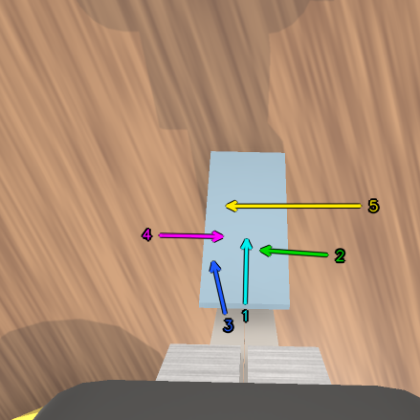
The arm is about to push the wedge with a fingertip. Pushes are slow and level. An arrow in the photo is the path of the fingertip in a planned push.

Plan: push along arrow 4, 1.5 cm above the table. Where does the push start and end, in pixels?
From (160, 235) to (221, 236)

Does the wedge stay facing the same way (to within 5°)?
Yes
